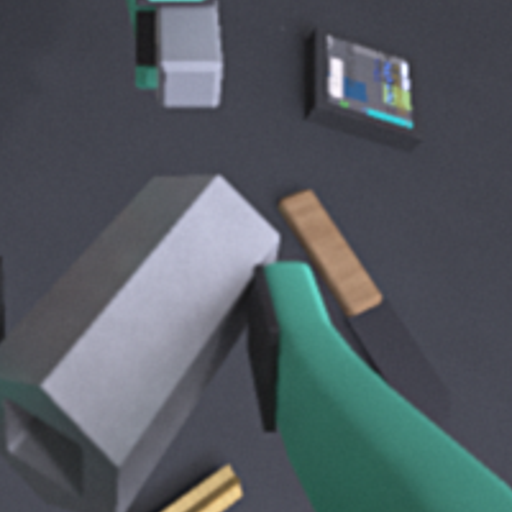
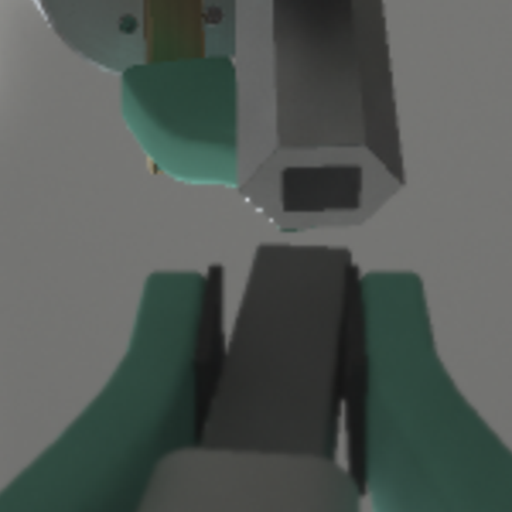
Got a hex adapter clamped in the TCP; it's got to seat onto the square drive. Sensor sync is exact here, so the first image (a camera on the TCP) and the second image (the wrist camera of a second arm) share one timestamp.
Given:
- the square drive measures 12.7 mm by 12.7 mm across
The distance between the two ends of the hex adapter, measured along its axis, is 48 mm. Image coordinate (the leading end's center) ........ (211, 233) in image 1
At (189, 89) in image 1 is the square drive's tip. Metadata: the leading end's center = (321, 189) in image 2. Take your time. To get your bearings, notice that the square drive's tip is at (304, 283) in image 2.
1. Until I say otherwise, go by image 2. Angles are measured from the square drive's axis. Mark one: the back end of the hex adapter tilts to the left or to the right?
left
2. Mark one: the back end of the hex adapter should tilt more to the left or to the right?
right
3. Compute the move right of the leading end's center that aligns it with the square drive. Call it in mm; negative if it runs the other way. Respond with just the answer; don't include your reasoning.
0.2
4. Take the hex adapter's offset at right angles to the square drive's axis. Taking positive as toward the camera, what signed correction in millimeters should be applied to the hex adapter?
+2.4 mm
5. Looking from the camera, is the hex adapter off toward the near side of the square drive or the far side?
Far side
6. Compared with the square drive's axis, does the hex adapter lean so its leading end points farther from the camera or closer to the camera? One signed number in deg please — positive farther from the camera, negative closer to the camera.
31
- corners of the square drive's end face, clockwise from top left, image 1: (164, 70), (217, 70), (213, 107), (163, 107)
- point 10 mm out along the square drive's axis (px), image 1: (191, 125)
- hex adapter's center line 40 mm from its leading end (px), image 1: (78, 404)
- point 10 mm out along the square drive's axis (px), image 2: (311, 249)
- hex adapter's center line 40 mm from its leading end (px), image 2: (309, 9)
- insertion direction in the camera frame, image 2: [-0.10, 0.25, -0.96]
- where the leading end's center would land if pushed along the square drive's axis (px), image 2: (300, 299)
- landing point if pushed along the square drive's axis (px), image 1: (201, 87)
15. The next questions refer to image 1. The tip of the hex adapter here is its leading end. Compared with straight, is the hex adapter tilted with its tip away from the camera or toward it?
It's tilted with its tip away from the camera.
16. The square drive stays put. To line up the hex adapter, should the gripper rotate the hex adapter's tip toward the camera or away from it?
Rotate the tip 12° toward the camera.
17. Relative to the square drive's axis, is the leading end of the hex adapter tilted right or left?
right
